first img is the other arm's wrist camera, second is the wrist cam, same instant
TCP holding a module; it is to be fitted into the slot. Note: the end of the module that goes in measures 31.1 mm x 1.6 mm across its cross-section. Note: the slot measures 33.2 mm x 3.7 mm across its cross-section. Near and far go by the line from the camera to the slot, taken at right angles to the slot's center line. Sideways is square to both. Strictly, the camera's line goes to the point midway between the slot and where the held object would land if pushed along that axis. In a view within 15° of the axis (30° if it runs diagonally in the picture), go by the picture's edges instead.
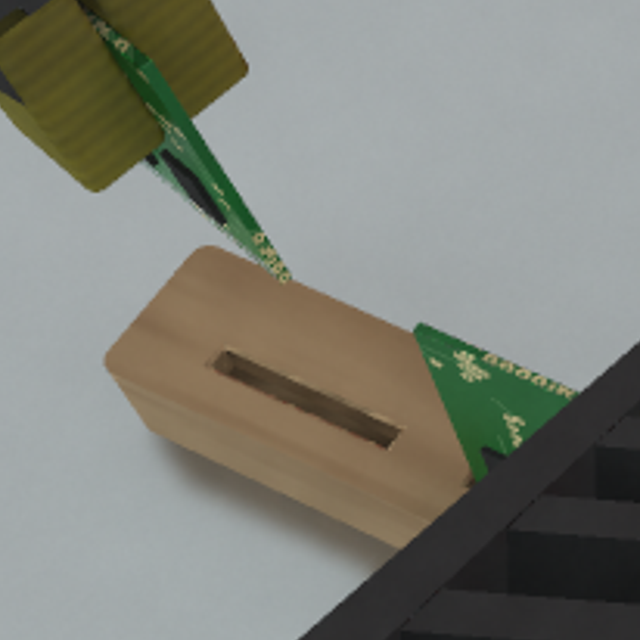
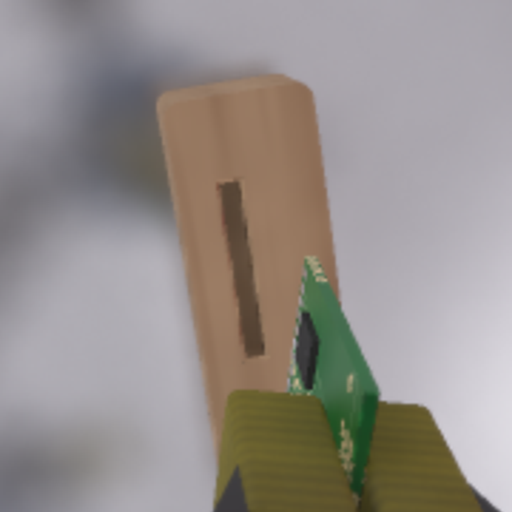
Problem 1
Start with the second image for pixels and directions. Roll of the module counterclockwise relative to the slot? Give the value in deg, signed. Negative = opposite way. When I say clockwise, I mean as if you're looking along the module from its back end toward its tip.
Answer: -14.7
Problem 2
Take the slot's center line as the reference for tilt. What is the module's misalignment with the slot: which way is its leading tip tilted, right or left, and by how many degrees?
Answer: Right, 4.3 degrees
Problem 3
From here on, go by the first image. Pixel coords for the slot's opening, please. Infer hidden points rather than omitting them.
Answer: (303, 396)
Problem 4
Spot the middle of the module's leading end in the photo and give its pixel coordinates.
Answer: (212, 217)
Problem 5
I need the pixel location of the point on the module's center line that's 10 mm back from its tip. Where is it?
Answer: (185, 176)
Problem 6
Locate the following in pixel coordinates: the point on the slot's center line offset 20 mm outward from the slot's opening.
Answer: (266, 326)
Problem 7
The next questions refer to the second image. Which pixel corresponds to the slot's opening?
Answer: (243, 272)
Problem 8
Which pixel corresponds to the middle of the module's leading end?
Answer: (295, 362)
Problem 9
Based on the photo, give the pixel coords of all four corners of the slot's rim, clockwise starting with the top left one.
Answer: (219, 184), (240, 180), (266, 356), (246, 359)
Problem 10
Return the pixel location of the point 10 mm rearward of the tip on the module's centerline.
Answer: (303, 389)
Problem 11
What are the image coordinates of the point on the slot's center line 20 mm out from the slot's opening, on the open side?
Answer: (261, 304)
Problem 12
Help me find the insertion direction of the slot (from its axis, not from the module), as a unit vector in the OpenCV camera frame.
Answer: [-0.07, -0.39, 0.92]
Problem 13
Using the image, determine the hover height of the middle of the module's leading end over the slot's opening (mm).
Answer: 47.1 mm
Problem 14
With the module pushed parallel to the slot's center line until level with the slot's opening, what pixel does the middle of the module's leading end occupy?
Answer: (246, 273)
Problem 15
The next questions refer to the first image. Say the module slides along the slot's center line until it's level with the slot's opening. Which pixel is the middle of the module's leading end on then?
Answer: (307, 394)
